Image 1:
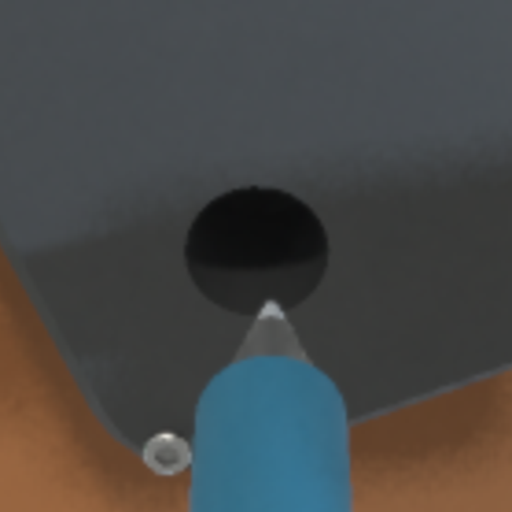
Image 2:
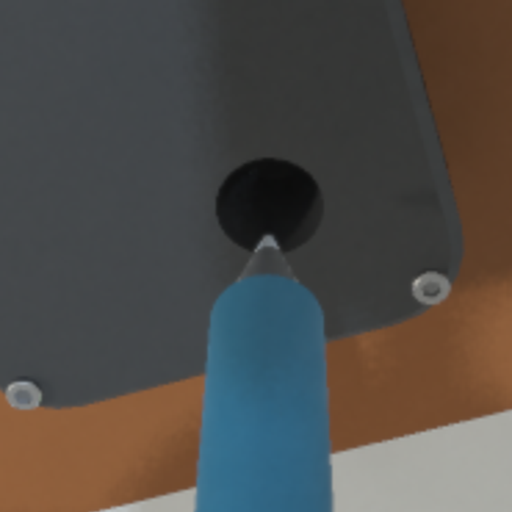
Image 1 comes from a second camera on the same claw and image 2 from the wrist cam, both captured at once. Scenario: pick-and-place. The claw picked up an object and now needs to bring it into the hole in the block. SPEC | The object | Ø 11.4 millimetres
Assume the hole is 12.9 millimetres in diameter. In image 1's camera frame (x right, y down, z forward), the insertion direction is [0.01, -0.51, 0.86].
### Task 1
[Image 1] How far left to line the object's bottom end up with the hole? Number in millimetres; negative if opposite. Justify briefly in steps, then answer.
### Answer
Leading end at (271, 308), hole at (256, 252)
Gap along the axis ≈ 10.7 mm
Pushed straight in, it lands at (271, 250)
Its miss has a component of 14.9 px right
Scale that way ≈ 11.23 px/mm
Offset = 14.9 / 11.23 = 1.3 mm
Answer: 1.3

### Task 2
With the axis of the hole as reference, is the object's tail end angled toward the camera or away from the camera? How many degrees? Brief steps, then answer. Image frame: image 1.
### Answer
If it were straight, the object would be seen about 28° from end-on
It's seen about 28° from end-on
Its tail end leans 28 - 28 = 0°
Answer: 0°

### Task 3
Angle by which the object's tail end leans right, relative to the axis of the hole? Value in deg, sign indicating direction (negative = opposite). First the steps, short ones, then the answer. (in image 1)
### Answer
Leading end at (271, 308)
20 mm back along its center line: (271, 437)
If it were straight, that would be at (271, 437)
The difference has a component of 0.0 px left
At about 13.43 px/mm, that's 0.0 / 13.43 = 0.0 mm
Its tail end leans asin(0.0 / 20) = 0° that way
Answer: 0
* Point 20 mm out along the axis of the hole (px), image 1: (254, 366)
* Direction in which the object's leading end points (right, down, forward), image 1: [0.01, -0.51, 0.86]
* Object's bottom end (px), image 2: (268, 240)
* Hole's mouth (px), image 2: (269, 207)
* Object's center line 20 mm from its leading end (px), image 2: (266, 335)
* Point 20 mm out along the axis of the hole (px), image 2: (268, 292)
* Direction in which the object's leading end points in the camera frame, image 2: [0.01, -0.51, 0.86]
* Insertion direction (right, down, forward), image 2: [0.01, -0.51, 0.86]
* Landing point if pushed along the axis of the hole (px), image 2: (268, 197)

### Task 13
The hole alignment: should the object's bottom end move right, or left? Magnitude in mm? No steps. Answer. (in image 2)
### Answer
Right, 0.1 mm
